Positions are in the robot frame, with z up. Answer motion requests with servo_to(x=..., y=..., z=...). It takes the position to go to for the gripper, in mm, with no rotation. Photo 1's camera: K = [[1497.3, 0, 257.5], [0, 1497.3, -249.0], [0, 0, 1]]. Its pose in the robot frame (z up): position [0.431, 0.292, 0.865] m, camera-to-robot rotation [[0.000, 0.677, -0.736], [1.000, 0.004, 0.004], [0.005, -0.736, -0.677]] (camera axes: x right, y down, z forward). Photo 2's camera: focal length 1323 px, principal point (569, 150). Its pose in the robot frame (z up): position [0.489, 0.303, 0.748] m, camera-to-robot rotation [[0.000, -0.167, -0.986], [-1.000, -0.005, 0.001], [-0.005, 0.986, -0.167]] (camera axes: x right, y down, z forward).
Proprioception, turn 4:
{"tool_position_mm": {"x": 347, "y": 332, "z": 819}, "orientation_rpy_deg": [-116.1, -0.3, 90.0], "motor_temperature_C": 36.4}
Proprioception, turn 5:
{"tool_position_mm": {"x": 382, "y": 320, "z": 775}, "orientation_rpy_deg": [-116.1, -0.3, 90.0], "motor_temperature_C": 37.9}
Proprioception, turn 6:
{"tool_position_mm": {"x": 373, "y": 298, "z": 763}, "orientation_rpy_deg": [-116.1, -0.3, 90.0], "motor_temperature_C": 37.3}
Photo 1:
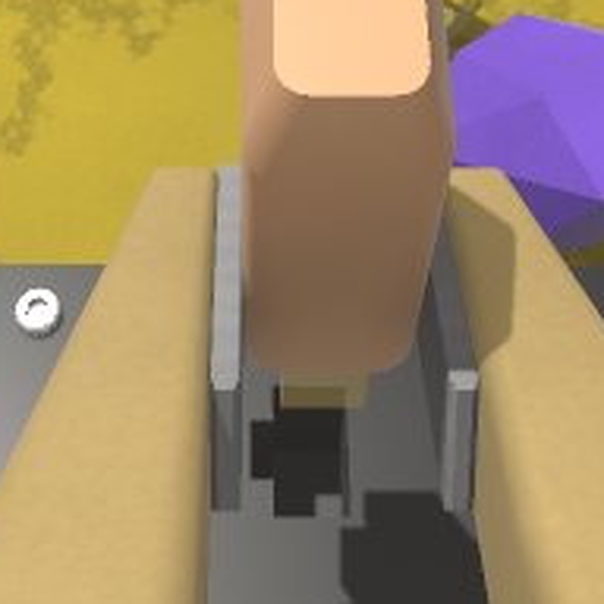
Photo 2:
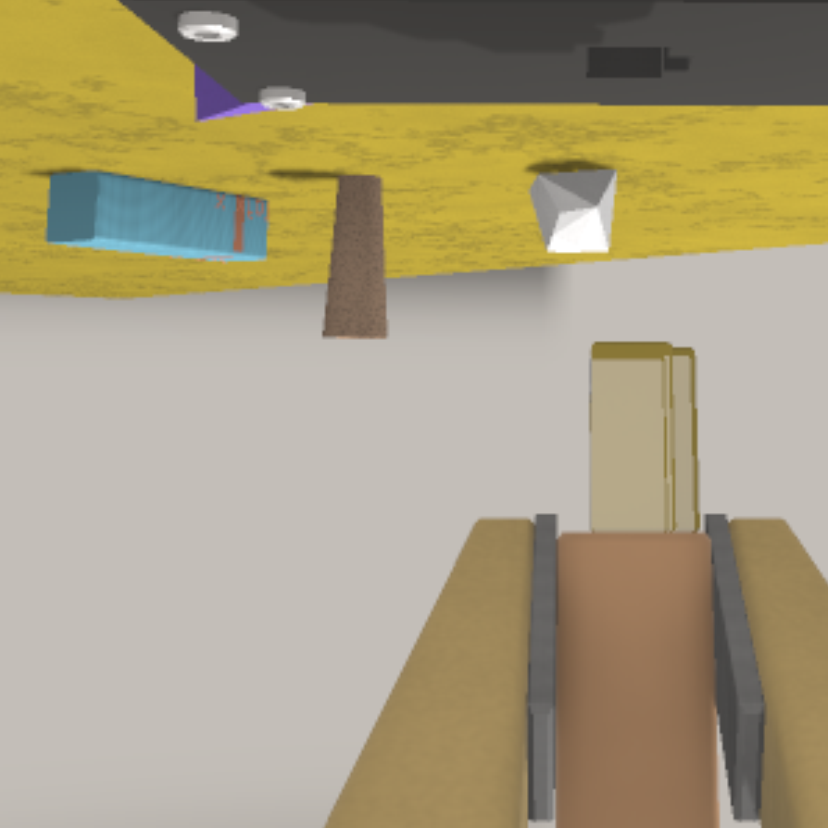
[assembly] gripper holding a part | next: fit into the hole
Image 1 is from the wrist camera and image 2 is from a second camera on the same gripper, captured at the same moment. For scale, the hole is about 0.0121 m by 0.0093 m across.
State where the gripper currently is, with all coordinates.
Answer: {"x": 373, "y": 298, "z": 763}
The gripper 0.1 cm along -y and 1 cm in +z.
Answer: servo_to(x=373, y=297, z=773)
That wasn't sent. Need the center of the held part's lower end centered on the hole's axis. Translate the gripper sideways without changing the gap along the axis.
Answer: servo_to(x=372, y=298, z=763)
